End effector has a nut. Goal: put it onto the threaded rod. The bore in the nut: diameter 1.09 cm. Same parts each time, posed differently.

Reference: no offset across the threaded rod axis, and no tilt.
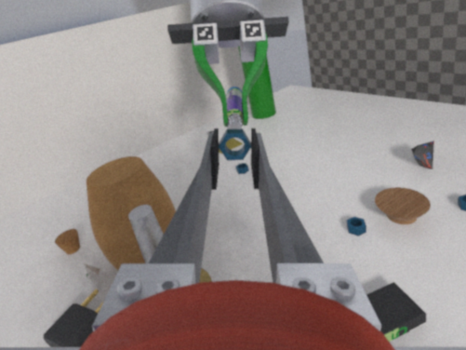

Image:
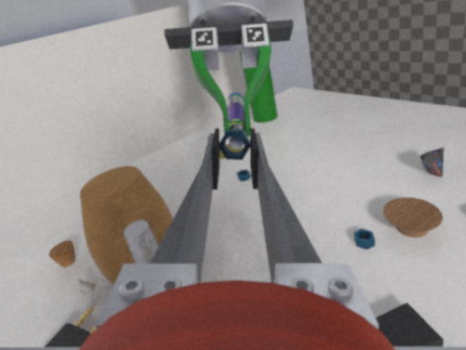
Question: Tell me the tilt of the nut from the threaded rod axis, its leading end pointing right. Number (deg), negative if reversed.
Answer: 3.9
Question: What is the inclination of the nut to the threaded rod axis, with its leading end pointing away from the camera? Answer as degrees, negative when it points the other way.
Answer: 7.7
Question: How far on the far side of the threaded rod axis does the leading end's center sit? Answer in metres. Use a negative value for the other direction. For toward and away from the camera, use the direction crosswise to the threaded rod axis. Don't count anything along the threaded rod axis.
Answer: -0.002
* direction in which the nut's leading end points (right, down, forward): [0.08, -0.19, 0.98]

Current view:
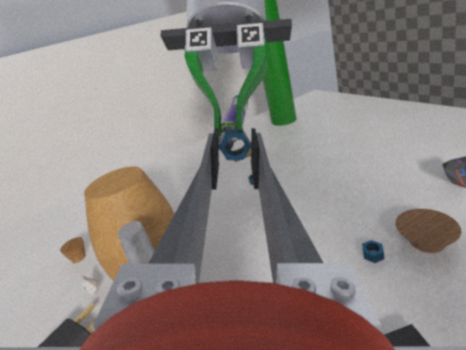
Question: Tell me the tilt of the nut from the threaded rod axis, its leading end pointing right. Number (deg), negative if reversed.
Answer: -5.4
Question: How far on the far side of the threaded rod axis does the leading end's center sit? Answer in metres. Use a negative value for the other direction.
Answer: -0.004
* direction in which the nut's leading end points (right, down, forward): [0.01, -0.32, 0.95]

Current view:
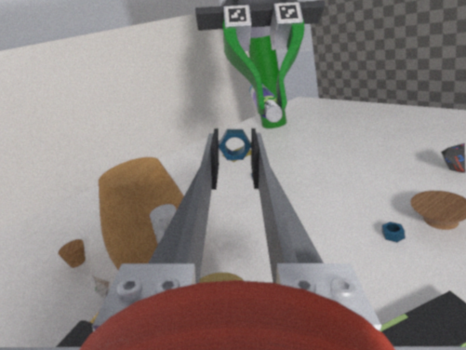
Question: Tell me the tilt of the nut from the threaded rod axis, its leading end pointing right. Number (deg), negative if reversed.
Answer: 0.7
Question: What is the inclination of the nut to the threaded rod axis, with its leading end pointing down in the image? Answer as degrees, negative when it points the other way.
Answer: -3.9
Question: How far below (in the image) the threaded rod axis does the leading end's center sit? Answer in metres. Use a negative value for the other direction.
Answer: 0.015
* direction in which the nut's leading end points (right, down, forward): [0.01, -0.32, 0.95]

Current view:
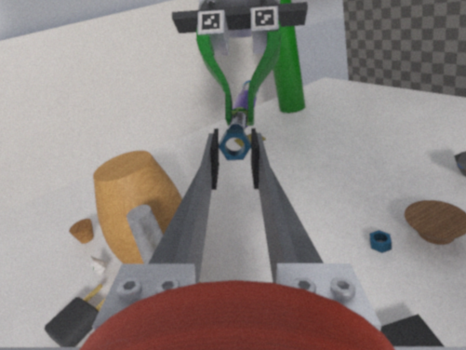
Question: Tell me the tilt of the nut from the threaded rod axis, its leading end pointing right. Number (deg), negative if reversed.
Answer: -6.1
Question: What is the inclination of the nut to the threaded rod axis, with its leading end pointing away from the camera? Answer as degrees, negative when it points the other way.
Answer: 3.9
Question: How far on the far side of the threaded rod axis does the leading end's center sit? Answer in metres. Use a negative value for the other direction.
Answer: 0.006
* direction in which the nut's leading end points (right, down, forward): [0.01, -0.32, 0.95]

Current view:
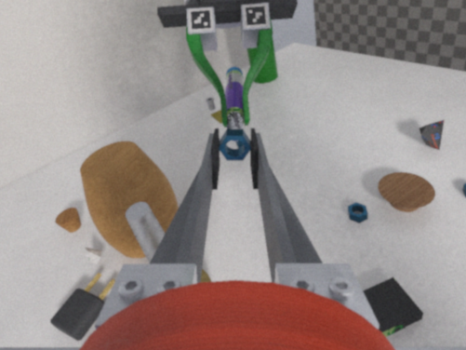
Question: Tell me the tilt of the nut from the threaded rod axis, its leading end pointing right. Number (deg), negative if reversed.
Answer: 0.1
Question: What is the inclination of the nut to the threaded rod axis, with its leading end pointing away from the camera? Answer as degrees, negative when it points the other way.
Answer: -0.1
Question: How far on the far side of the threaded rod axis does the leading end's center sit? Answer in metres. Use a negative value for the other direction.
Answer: 0.000
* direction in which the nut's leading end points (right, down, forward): [0.01, -0.48, 0.88]
